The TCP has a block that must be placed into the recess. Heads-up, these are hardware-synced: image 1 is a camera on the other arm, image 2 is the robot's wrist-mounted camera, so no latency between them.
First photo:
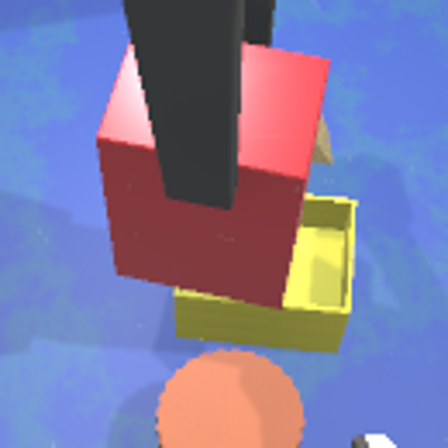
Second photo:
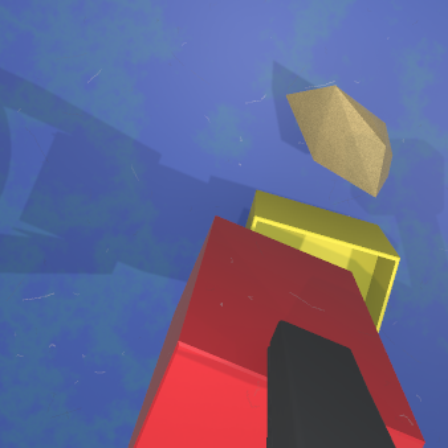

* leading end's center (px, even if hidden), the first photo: [211, 240]
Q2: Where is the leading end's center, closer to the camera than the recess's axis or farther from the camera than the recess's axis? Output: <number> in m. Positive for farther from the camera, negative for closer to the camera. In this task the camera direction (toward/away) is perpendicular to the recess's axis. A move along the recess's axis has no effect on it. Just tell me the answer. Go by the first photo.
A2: -0.0023
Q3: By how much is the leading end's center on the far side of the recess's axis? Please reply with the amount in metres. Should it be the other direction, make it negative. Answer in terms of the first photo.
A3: -0.0023
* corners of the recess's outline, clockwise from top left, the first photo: [193, 186], [351, 202], [346, 308], [178, 291]
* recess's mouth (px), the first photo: [267, 245]
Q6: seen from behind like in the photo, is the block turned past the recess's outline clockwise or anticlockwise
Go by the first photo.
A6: clockwise
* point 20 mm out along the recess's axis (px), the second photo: [317, 320]
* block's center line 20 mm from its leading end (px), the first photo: [212, 210]
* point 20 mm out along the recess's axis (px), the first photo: [271, 217]
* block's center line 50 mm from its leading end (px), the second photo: [263, 383]
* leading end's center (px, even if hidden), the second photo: [262, 292]
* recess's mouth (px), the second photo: [311, 291]
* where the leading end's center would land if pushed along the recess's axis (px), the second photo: [262, 285]
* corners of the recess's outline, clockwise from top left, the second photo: [257, 220], [396, 261], [366, 362], [227, 322]
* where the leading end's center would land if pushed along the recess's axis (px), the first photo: [211, 247]
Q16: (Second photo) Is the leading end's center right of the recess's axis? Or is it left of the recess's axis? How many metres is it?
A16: left, 0.0184 m
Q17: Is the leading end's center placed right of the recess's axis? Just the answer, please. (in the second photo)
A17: no
